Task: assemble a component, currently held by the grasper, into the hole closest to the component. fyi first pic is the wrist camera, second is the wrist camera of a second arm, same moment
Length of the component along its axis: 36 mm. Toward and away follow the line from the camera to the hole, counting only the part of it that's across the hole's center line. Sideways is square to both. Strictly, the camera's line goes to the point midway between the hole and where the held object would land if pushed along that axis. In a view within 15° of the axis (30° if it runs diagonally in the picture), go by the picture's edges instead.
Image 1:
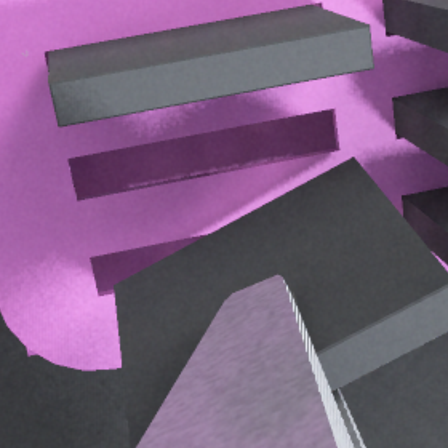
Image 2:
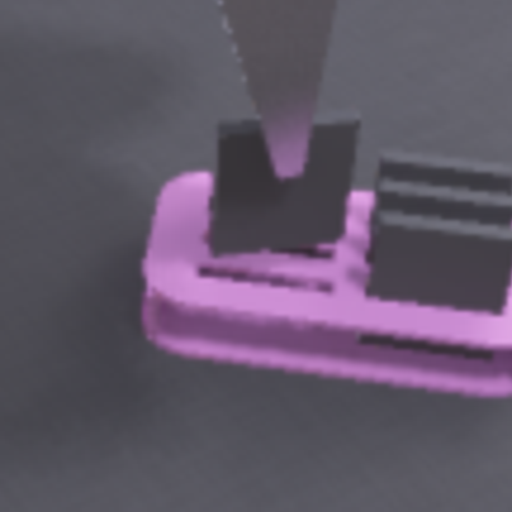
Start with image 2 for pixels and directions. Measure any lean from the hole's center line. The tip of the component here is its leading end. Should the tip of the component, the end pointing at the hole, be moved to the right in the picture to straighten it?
No
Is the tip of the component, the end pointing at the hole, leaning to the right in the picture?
Yes
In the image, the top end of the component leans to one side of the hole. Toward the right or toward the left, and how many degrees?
Toward the left, 2°
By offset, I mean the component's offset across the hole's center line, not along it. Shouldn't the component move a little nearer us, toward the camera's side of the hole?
Yes
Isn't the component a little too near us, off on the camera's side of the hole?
No
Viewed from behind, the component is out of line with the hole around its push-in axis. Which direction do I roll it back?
Clockwise
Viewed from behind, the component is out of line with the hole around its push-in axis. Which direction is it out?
Counterclockwise
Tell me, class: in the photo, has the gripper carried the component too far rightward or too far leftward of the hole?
It has carried it too far rightward.
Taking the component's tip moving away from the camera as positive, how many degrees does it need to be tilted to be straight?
-5°
